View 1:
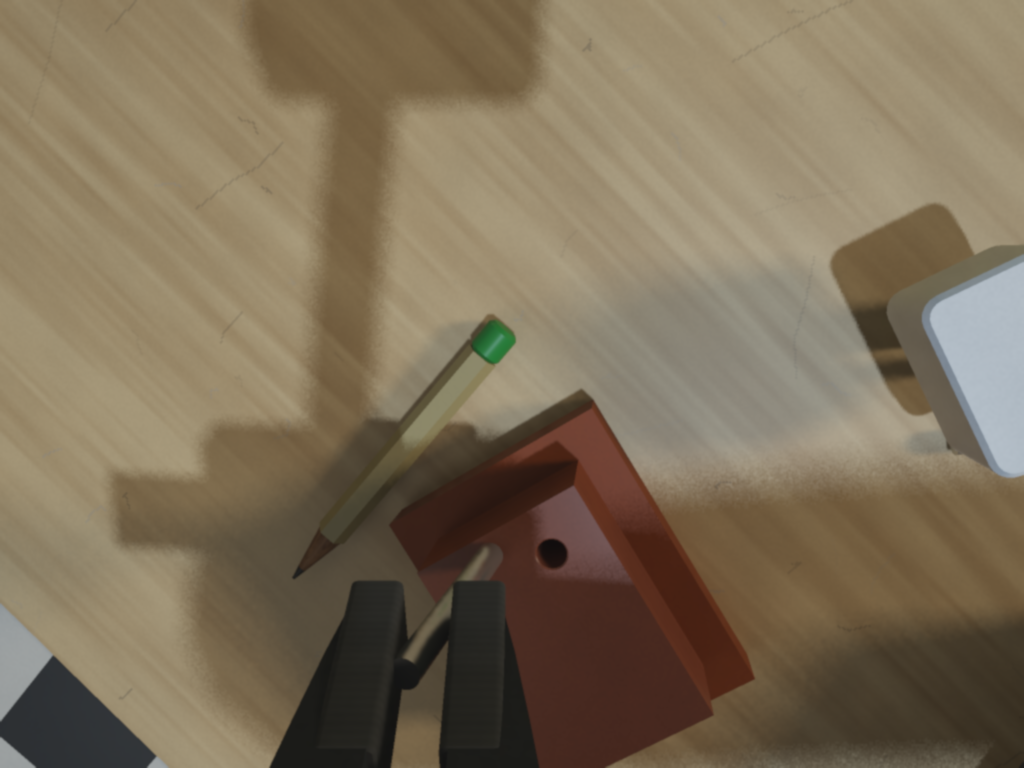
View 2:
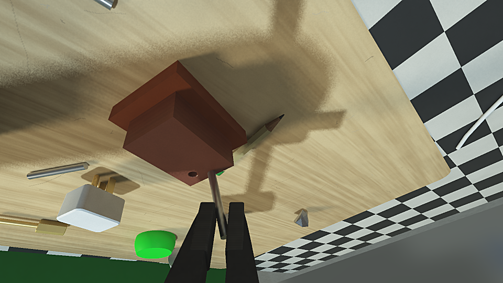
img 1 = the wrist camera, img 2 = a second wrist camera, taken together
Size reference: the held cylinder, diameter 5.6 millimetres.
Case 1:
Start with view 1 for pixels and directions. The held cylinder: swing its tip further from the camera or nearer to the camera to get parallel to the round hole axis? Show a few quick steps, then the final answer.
Tip at (490, 555)
30 mm back along its center line: (442, 620)
If it were straight, that would be at (465, 614)
The difference has a component of 14.8 px further from the camera
At about 5.16 px/mm, that's 14.8 / 5.16 = 2.9 mm
Its rear end leans asin(2.9 / 30) = 6° that way, so its tip points nearer to the camera
Final answer: Further

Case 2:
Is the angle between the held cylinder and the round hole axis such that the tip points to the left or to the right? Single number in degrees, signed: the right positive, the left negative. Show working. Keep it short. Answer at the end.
Tip at (490, 555)
30 mm back along its center line: (442, 620)
If it were straight, that would be at (465, 614)
The difference has a component of 20.5 px to the left
At about 5.54 px/mm, that's 20.5 / 5.54 = 3.7 mm
Its rear end leans asin(3.7 / 30) = 7° that way, so its tip points to the right
Final answer: +7

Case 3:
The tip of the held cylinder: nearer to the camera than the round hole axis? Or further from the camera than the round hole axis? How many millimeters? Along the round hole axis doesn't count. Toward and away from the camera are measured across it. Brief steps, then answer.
View 1: tip at (490, 555), round hole at (551, 554)
View 2: tip at (211, 172), round hole at (192, 174)
Let g be the gap along the axis, d the offset away from view 1's camera, and s the offset to the right in view 1
s ≈ -12.4 mm
In view 1 it looks 3.1 mm out along the axis: 0.35 g + 0.93 d + 0.09 s = 3.1
In view 2 it looks -1.2 mm out along the axis: 0.83 g - 0.56 d - 0.06 s = -1.2
Solving: g = 0.6 mm, d = 4.3 mm
Final answer: Further, 4.3 mm
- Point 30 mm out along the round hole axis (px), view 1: (539, 613)
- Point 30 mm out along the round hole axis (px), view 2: (191, 214)
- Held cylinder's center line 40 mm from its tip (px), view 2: (222, 224)
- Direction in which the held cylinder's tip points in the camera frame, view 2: [-0.26, -0.70, 0.67]
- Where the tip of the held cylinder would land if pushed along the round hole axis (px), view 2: (211, 172)
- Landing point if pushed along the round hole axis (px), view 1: (490, 554)
